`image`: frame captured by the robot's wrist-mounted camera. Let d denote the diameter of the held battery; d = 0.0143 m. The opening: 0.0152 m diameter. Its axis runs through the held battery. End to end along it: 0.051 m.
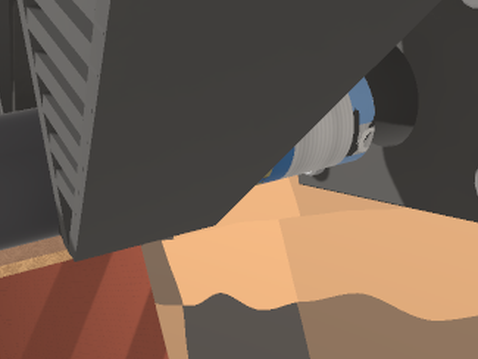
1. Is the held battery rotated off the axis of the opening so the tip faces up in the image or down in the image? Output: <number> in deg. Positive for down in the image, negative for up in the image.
0
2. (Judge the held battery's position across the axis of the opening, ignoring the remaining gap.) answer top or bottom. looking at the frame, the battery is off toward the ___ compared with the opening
bottom
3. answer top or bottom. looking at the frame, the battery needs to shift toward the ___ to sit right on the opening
top
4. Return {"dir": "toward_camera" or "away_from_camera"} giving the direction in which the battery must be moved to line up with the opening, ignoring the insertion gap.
{"dir": "away_from_camera"}
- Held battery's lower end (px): (339, 106)
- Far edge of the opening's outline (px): (344, 99)
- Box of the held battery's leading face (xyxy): [305, 51, 377, 161]
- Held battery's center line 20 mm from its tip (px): (203, 136)
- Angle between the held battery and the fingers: 90 degrees
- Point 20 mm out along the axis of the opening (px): (250, 118)
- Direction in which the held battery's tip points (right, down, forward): [0.91, -0.19, 0.37]
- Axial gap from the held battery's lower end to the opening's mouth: 0.0084 m
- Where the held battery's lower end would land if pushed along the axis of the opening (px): (391, 95)
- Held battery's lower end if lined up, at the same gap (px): (326, 102)
